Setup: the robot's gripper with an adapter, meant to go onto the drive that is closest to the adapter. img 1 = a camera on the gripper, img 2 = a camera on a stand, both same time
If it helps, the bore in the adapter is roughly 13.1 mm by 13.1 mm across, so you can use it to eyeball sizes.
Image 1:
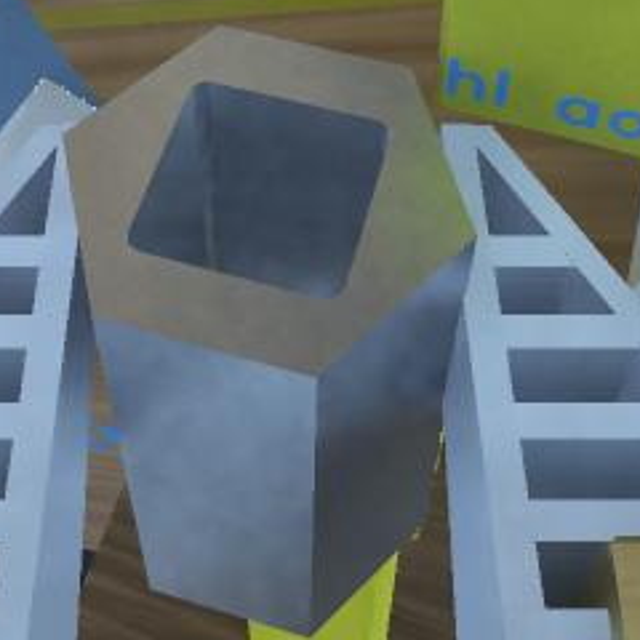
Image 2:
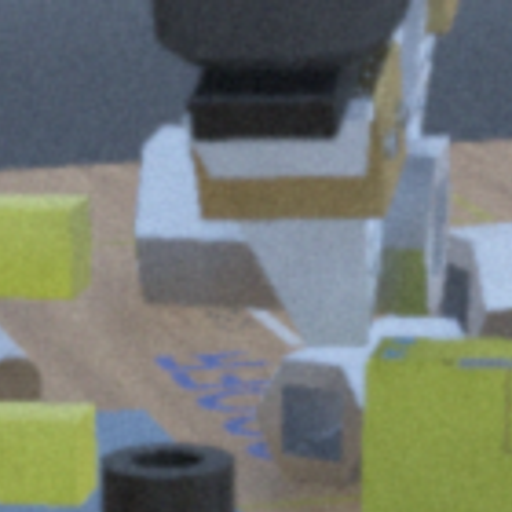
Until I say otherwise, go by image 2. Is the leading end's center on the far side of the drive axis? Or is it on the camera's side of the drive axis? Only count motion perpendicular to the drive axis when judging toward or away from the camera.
far side
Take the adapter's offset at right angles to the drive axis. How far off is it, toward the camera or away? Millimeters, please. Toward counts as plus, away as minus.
-2.7 mm
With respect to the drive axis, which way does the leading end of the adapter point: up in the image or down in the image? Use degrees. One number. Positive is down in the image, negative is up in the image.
-1
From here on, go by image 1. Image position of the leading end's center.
(271, 479)
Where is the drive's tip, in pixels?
(326, 492)
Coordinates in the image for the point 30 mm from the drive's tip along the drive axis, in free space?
(330, 333)
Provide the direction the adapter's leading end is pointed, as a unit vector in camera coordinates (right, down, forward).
[0.01, 0.67, 0.74]
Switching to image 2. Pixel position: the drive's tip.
(81, 248)
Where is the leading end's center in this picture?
(151, 215)
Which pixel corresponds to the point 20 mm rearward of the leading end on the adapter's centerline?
(285, 221)
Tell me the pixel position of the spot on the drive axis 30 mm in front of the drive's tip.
(281, 252)
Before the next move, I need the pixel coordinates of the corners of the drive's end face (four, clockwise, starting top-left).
(69, 211), (89, 195), (92, 283), (72, 301)
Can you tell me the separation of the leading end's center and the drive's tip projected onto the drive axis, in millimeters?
10.0
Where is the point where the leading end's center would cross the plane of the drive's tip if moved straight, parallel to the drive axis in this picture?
(85, 214)
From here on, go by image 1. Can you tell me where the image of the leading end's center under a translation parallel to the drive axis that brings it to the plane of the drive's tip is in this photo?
(273, 523)
